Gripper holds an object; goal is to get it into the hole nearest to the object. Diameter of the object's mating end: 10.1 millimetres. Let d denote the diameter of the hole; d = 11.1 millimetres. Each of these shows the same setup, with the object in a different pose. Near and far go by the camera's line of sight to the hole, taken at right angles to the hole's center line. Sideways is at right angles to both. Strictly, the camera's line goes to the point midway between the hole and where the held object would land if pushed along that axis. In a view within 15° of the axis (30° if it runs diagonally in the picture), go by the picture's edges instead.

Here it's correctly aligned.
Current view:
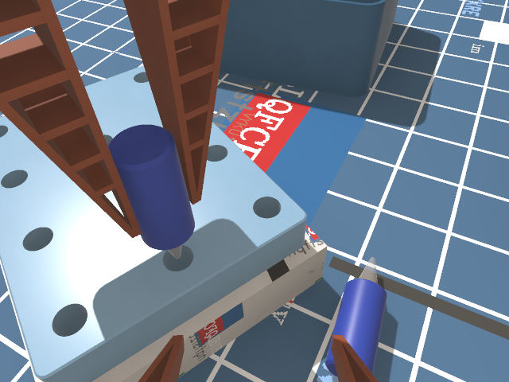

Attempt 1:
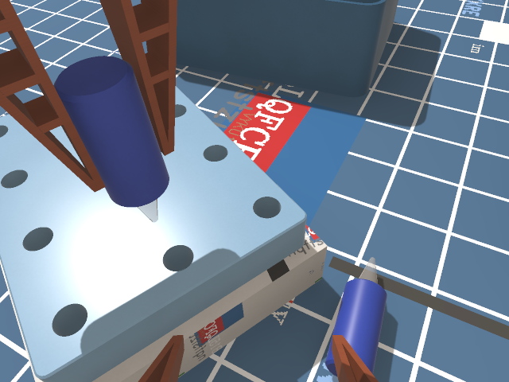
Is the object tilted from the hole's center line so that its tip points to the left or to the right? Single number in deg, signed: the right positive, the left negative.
+1.9

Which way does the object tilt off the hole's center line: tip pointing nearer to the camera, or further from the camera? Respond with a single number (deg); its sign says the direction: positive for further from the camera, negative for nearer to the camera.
0.0

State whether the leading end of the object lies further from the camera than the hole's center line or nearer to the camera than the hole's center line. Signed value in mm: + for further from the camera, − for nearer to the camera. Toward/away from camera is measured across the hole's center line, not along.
+2.6

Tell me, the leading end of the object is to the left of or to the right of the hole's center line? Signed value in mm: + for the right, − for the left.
-3.1

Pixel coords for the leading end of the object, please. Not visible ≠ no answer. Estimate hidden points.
[154, 219]

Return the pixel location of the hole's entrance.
[178, 257]

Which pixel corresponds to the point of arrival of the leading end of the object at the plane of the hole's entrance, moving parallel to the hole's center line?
[167, 255]

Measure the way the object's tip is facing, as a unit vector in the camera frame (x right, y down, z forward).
[0.07, 0.66, 0.75]

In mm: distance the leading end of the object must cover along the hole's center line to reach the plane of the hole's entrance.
20.8 mm

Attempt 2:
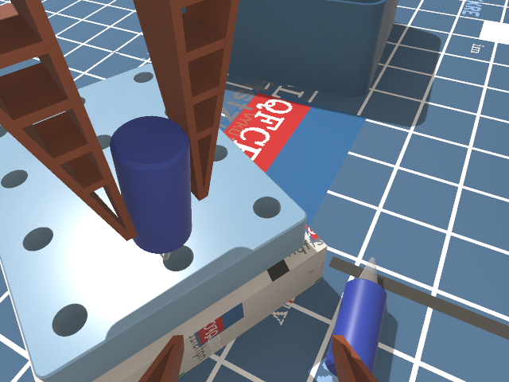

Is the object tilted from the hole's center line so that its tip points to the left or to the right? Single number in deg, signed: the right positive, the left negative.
-6.6

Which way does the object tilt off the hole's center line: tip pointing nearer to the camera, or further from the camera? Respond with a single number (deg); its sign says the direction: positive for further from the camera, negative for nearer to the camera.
+5.8

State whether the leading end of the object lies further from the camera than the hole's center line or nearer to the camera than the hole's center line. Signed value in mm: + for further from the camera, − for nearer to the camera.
-5.2

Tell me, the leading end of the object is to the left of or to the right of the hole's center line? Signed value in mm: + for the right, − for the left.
-3.8

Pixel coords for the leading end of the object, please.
[165, 257]

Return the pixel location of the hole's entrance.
[178, 257]

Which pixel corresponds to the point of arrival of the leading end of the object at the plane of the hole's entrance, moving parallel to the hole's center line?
[171, 273]

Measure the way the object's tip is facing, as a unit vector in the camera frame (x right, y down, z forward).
[-0.10, 0.63, 0.77]

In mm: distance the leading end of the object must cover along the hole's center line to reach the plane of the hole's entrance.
10.3 mm

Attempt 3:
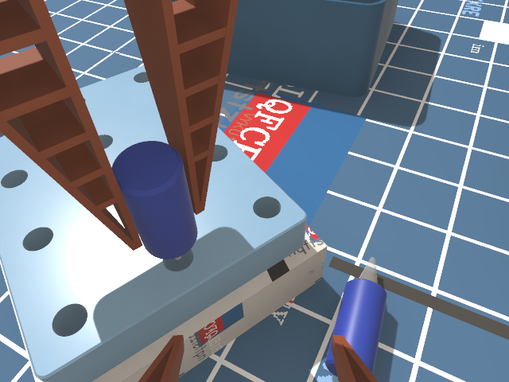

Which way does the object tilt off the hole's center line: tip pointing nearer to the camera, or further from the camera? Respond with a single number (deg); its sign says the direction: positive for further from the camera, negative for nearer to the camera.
+7.9

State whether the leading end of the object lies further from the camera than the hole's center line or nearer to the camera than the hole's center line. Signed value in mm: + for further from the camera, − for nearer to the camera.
0.0

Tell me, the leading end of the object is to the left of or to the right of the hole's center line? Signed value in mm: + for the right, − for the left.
0.0

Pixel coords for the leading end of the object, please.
[178, 257]

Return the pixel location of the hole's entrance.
[178, 257]

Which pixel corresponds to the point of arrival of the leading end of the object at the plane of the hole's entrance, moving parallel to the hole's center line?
[178, 257]

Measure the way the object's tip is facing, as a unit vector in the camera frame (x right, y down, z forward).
[-0.01, 0.57, 0.82]

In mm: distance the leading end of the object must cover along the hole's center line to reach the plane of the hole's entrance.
0.3 mm

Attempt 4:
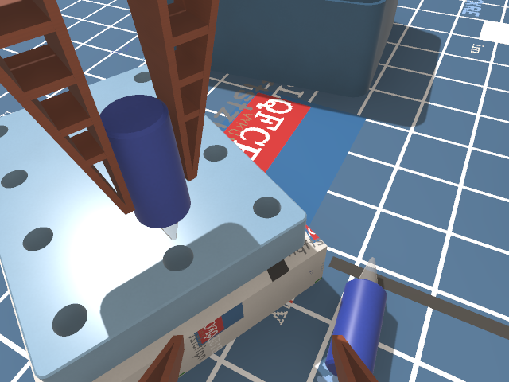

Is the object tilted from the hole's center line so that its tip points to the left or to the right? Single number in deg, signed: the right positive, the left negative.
+0.1

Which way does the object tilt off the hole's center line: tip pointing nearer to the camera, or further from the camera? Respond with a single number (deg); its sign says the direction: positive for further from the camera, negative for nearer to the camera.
-0.1

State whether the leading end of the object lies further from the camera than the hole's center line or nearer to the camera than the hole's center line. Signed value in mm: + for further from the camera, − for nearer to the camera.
+2.7

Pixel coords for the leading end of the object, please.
[173, 237]

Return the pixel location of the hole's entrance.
[178, 257]

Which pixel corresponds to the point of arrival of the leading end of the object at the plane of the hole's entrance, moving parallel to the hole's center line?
[178, 251]

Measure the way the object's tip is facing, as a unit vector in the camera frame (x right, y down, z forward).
[0.04, 0.67, 0.74]

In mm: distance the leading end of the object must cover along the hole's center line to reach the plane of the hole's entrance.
8.4 mm

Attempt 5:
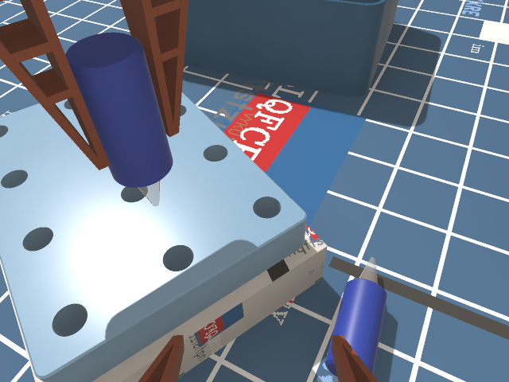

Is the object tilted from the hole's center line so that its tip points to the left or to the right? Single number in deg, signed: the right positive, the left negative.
0.0

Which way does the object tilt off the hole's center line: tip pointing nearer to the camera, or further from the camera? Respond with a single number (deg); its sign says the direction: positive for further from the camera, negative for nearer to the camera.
0.0

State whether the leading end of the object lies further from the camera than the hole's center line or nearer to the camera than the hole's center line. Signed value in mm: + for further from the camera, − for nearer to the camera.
+5.8

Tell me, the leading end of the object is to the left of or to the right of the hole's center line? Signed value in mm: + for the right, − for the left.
-1.1

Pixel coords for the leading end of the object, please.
[156, 204]

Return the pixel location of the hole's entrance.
[178, 257]

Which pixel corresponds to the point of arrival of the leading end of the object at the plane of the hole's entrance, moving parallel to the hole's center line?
[170, 246]

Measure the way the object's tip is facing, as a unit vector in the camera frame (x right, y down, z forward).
[0.04, 0.67, 0.74]

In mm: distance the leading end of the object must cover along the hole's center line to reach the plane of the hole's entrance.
24.3 mm

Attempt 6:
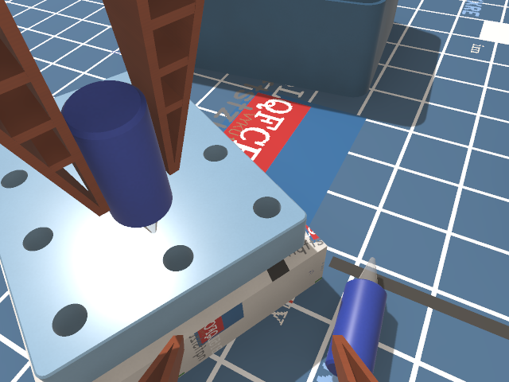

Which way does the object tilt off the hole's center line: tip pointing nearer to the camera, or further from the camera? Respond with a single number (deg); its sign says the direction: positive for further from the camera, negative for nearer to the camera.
+7.7

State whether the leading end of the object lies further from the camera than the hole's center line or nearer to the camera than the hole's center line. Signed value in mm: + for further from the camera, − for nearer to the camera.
-0.6

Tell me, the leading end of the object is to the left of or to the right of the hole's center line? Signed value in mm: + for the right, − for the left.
-4.6

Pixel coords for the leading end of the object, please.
[153, 230]

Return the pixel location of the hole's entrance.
[178, 257]

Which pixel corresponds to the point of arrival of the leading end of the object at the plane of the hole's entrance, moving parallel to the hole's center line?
[166, 264]

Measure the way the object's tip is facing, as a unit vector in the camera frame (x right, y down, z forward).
[-0.01, 0.57, 0.82]

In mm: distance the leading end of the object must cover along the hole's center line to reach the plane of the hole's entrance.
19.8 mm

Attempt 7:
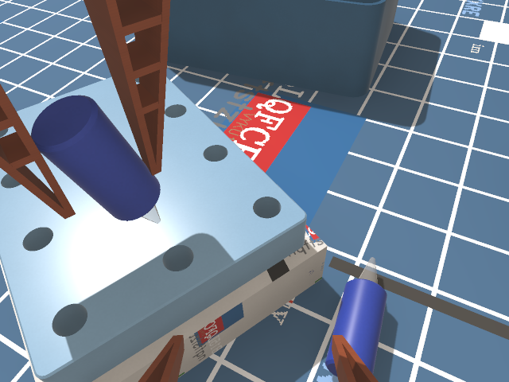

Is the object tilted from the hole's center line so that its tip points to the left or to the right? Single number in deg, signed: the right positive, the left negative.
+14.0

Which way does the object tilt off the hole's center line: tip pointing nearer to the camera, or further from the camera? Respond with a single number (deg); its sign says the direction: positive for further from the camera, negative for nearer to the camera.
+4.8

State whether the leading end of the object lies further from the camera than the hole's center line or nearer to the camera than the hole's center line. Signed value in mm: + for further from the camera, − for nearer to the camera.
+9.0

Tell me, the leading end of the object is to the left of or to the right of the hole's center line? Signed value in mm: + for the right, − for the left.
-2.3

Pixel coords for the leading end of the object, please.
[158, 220]

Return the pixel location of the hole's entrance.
[178, 257]

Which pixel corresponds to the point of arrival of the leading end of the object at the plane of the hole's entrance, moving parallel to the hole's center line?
[165, 241]

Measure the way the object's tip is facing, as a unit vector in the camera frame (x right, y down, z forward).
[0.23, 0.51, 0.83]

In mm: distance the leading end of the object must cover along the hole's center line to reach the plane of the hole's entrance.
12.2 mm
